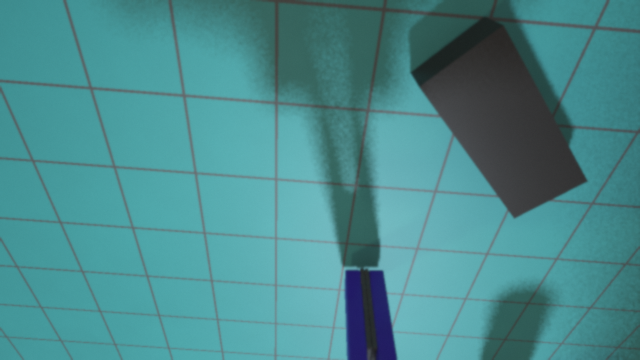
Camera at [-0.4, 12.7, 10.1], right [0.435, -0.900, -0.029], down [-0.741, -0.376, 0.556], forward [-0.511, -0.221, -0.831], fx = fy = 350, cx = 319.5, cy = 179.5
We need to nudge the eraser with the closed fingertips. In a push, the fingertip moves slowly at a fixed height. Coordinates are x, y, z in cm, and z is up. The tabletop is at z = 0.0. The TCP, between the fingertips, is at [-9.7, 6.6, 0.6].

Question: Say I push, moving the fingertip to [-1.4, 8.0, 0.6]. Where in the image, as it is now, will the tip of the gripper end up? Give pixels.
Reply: [471, 75]

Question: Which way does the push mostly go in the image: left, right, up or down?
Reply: up

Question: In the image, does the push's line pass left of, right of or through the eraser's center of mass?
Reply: Left of it

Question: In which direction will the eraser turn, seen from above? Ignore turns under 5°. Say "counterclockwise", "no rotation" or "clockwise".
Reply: clockwise

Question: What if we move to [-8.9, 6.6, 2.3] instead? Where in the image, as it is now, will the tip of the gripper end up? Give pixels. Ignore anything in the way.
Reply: [379, 303]

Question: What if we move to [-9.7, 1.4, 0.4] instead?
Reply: [465, 311]
